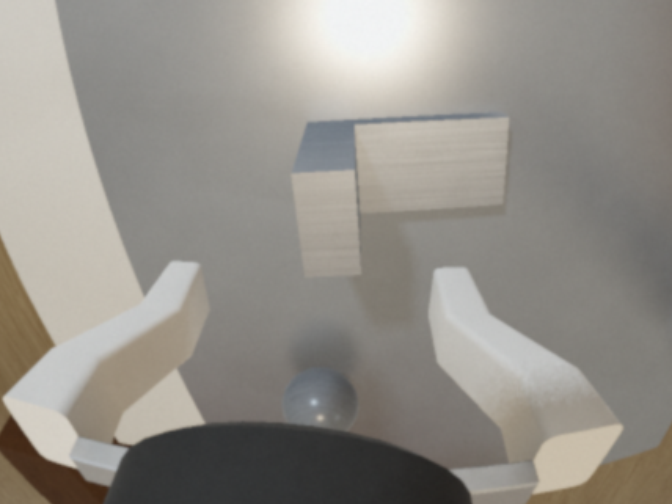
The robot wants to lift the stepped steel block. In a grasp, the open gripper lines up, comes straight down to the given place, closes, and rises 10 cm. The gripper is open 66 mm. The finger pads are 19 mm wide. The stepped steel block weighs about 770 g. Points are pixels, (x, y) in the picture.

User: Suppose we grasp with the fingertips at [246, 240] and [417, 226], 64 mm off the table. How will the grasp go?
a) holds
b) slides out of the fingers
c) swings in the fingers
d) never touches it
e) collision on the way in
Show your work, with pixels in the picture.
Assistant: Way in: clear.
Between the pads: nothing. They close 3 mm short of it.
Answer: d
